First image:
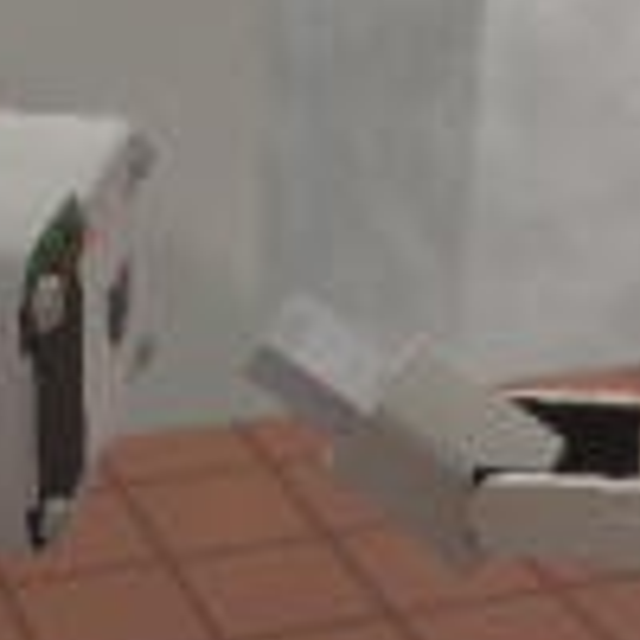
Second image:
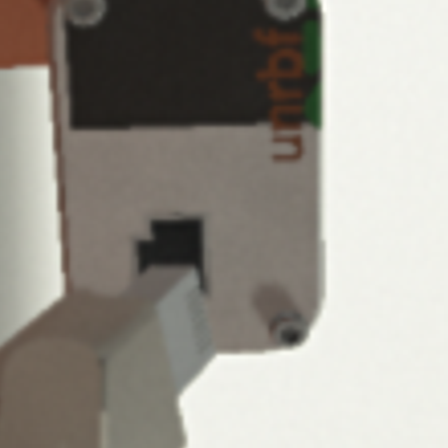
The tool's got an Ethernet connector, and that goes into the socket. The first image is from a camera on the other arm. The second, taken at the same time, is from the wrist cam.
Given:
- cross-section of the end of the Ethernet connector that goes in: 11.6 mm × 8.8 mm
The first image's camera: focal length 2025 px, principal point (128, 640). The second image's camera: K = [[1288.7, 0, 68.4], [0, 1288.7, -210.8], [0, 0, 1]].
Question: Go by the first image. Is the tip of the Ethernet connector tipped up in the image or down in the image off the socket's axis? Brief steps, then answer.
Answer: Tip at (269, 332)
30 mm back along its center line: (462, 471)
If it were straight, that would be at (511, 348)
The difference has a component of 126.5 px down in the image
At about 8.09 px/mm, that's 126.5 / 8.09 = 15.6 mm
Its tail end leans asin(15.6 / 30) = 31° that way, so its tip points up in the image
So: up

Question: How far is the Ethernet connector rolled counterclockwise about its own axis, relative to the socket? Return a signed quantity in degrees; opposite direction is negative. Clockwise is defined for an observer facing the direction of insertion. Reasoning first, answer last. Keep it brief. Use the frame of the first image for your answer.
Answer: Across its tip, its midline runs from (254, 354) to (285, 309)
Matched to the socket, that would run from (251, 358) to (288, 305)
So it's rolled about 14° counterclockwise
So: 14

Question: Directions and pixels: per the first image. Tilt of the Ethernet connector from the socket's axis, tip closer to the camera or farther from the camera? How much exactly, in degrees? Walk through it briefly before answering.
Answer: If it were straight, the Ethernet connector would be seen about 83° from end-on
It's seen about 89° from end-on
Its tail end leans 89 - 83 = 6° farther from the camera, so its tip points closer to the camera
So: 6 deg closer

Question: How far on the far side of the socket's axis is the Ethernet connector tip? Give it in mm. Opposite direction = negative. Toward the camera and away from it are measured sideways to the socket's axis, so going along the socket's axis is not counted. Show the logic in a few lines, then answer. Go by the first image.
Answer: The first image: tip at (269, 332), socket at (118, 301)
The second image: tip at (184, 309), socket at (178, 256)
Let g be the gap along the axis, d the offset away from the first image's camera, and s the offset downward in the first image
s ≈ 2.6 mm
In the first image it looks 19.1 mm out along the axis: 0.98 g + 0.2 d = 19.1
In the second image it looks 6.4 mm out along the axis: 0.58 g + 0.74 d - 0.34 s = 6.4
Solving: g = 20.8 mm, d = -6.5 mm
So: -6.5
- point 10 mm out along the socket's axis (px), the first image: (194, 306)
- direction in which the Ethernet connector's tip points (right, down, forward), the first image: [-0.81, -0.58, -0.02]
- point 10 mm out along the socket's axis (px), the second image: (181, 301)
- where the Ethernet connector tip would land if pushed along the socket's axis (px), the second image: (177, 214)
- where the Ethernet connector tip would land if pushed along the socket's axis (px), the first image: (107, 321)
